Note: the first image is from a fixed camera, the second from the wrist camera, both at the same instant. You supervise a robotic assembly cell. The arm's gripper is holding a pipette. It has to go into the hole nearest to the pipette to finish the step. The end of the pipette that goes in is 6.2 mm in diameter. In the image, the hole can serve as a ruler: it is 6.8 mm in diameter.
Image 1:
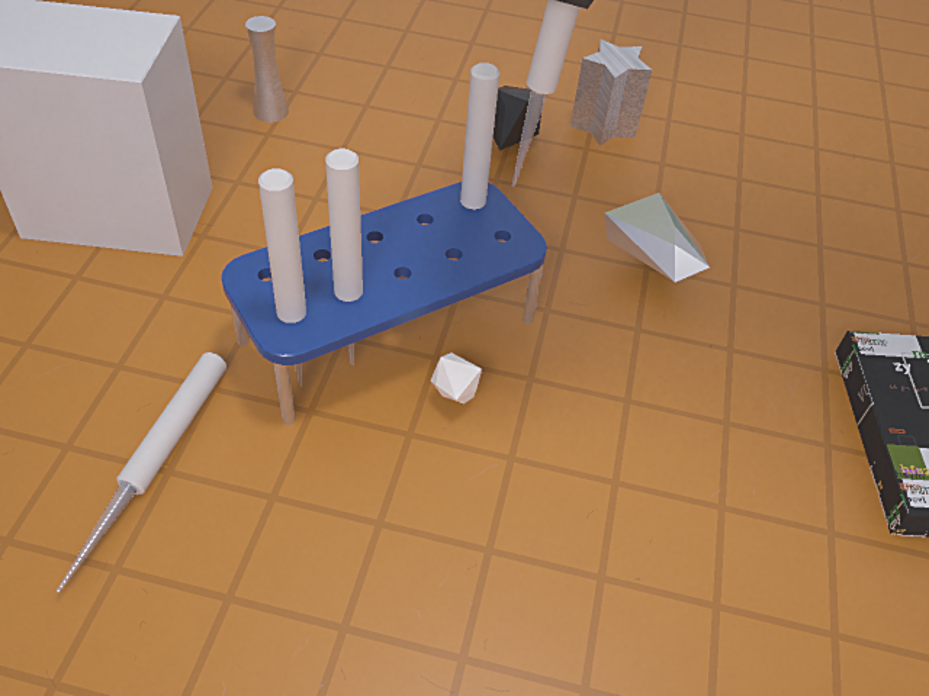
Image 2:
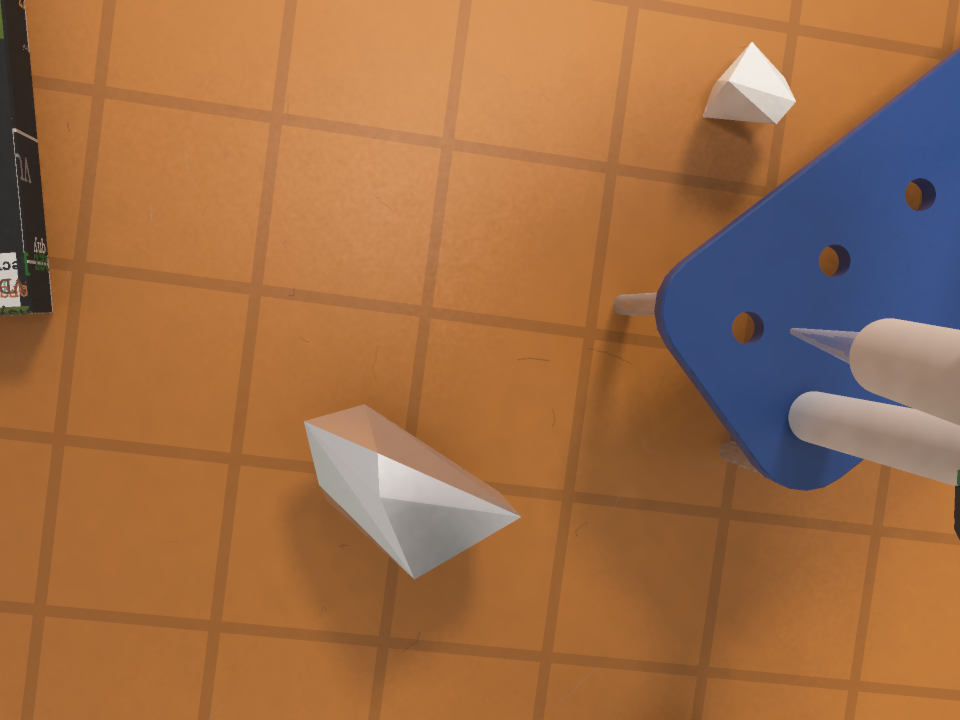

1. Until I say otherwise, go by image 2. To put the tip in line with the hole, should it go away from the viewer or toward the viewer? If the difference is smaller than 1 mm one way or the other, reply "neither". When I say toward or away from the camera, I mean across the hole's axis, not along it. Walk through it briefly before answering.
Image 2: tip at (793, 331), hole at (748, 328)
Image 1: tip at (513, 185), hole at (502, 236)
Let g be the gap along the axis, d the offset away from image 2's camera, and s the offset downward in image 2
s ≈ 0.2 mm
In image 2 it looks 7.9 mm out along the axis: 0.36 g + 0.93 d = 7.9
In image 1 it looks 19.6 mm out along the axis: 0.74 g + 0.02 d + 0.67 s = 19.6
Solving: g = 26.4 mm, d = -1.7 mm
=> away

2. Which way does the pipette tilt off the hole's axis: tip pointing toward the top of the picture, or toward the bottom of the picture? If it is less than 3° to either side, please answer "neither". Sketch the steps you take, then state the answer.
Tip at (793, 331)
50 mm back along its center line: (908, 362)
If it were straight, that would be at (952, 338)
The difference has a component of 25.8 px toward the bottom of the picture
At about 7.66 px/mm, that's 25.8 / 7.66 = 3.4 mm
Its back end leans asin(3.4 / 50) = 4° that way, so its tip points toward the top of the picture
=> up

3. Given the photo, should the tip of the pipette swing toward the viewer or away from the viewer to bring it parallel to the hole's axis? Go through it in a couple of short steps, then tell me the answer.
If it were straight, the pipette would be seen about 23° from end-on
It's seen about 17° from end-on
Its back end leans 23 - 17 = 6° toward the viewer, so its tip points away from the viewer
=> toward

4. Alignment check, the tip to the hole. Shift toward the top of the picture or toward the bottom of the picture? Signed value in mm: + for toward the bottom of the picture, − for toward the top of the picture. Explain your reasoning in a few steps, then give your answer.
Tip at (793, 331), hole at (748, 328)
Gap along the axis ≈ 26.2 mm
Pushed straight in, it lands at (740, 328)
Its miss has a component of 1.1 px toward the bottom of the picture
Scale that way ≈ 4.88 px/mm
Offset = 1.1 / 4.88 = 0.2 mm
=> -0.2
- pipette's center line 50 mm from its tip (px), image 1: (546, 68)
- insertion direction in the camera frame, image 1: [-0.06, 0.65, 0.76]
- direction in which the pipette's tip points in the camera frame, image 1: [-0.18, 0.68, 0.71]
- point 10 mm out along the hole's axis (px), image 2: (767, 328)
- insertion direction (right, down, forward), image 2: [-0.11, -0.05, 0.99]
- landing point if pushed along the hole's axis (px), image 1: (506, 236)
